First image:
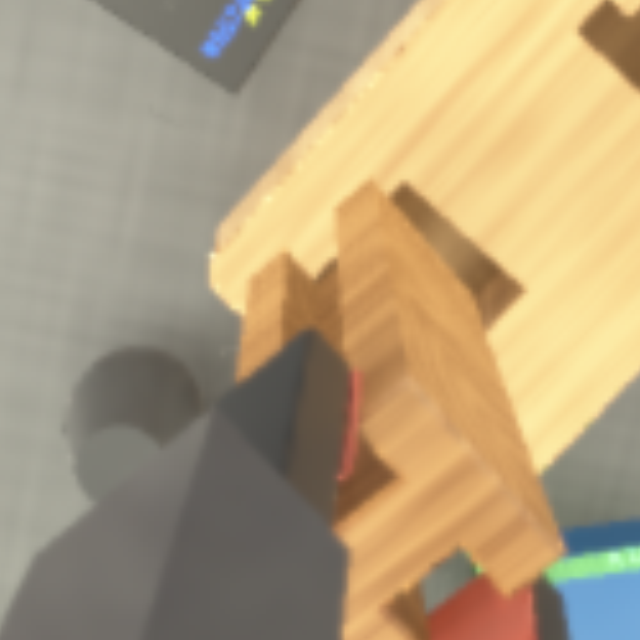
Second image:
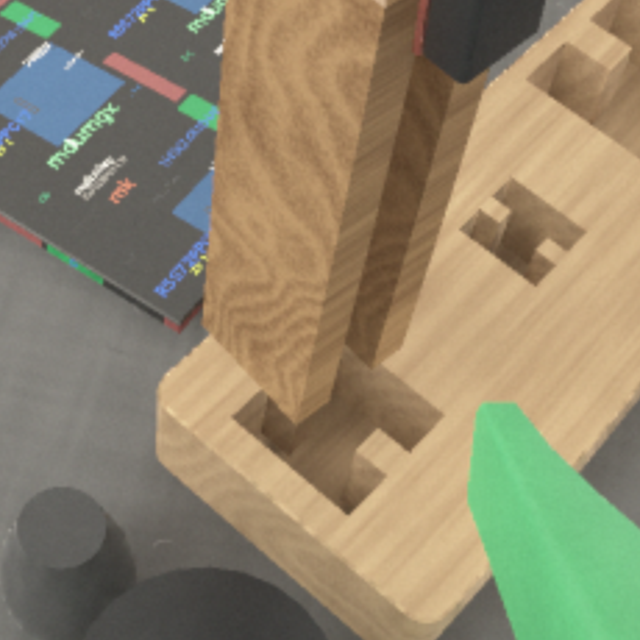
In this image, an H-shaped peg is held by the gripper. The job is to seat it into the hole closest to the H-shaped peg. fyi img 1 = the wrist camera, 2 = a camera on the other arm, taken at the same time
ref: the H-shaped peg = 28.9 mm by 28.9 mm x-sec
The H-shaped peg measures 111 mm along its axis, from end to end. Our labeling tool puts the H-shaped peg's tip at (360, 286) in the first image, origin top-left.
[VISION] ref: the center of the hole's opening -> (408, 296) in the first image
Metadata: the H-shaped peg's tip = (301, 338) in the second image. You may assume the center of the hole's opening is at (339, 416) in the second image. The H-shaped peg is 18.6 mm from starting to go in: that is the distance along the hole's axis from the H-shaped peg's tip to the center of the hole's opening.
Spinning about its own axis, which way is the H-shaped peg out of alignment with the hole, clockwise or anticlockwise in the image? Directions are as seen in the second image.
It's out clockwise.
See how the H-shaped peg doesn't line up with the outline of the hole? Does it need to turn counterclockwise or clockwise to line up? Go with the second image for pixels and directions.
counterclockwise
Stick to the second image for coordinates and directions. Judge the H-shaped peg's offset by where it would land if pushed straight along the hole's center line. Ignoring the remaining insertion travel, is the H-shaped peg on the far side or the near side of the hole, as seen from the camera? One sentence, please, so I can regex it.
It is on the far side.
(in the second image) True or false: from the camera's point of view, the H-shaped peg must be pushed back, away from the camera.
False
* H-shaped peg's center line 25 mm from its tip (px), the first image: (365, 326)
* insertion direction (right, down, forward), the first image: [-0.03, -0.26, 0.97]
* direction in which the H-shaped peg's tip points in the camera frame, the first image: [-0.03, -0.26, 0.97]
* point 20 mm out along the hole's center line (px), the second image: (353, 368)
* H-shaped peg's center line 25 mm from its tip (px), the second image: (316, 267)
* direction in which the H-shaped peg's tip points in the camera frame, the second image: [0.02, 0.49, 0.87]
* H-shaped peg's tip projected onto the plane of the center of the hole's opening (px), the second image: (292, 384)
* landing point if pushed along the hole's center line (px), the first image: (357, 260)
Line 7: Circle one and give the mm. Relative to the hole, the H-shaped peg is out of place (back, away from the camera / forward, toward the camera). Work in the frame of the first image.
Forward, toward the camera, 9.0 mm
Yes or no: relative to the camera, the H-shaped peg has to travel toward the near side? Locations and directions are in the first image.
No
